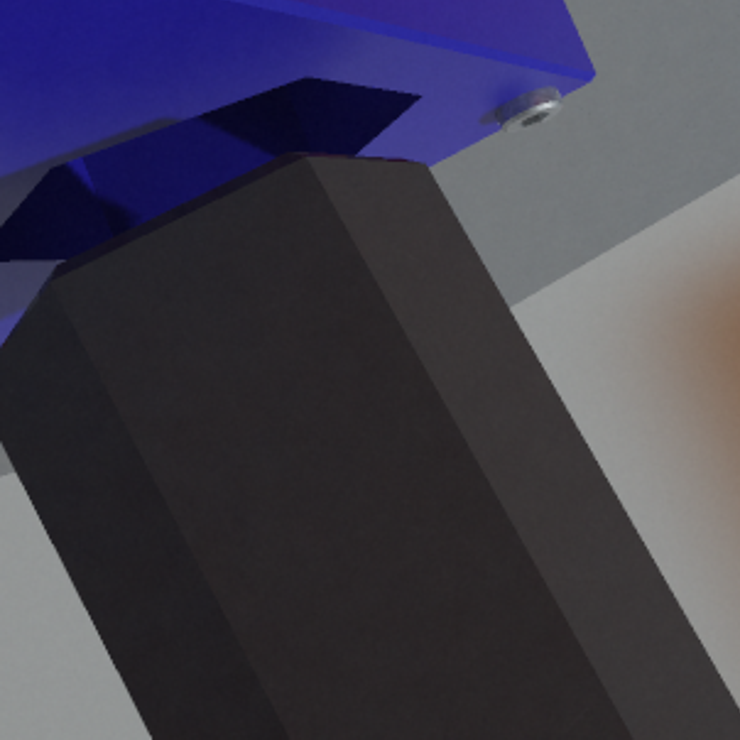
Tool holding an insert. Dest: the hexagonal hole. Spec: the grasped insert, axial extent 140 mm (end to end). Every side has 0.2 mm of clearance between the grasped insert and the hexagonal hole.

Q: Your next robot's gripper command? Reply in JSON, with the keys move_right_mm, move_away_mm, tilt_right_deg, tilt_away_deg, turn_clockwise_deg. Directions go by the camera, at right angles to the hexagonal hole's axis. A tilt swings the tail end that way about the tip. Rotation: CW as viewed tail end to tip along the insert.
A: {"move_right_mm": 2.4, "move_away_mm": 5.2, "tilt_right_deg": -6, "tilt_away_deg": 3, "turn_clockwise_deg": 0}
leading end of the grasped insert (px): [202, 258]
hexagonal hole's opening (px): [205, 175]
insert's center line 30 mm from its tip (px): [396, 614]
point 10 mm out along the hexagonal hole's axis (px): [252, 291]
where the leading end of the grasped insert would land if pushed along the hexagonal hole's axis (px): [167, 169]
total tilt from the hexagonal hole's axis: 7 degrees
